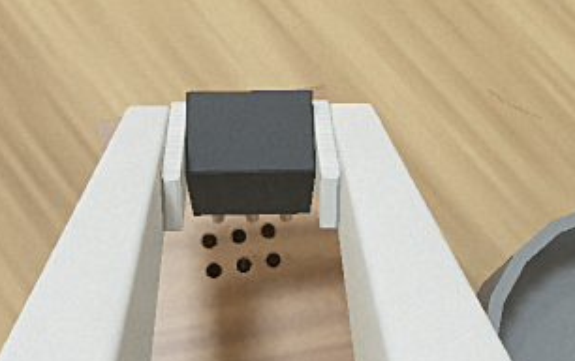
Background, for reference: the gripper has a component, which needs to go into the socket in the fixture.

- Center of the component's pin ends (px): [252, 199]
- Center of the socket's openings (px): [241, 250]
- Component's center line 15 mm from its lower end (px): [251, 165]
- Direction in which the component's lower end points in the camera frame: [-0.02, 0.44, 0.90]
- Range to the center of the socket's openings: 17.5 cm
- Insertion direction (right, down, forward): [-0.05, 0.40, 0.91]
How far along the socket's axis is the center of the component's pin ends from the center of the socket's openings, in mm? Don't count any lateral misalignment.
Can't tell exactly when looking along the axis: roughly 9 to 27 mm. A look from the side would settle it.
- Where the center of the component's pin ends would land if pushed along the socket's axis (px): [250, 236]
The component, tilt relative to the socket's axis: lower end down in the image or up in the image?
Down
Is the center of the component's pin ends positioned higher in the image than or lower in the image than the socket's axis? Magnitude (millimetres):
2.5 mm higher
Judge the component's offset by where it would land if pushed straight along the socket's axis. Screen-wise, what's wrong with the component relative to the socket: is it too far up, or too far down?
It's too far up on the screen.
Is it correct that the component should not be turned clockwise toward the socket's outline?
Yes
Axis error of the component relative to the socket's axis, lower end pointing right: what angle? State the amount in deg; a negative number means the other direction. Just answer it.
1
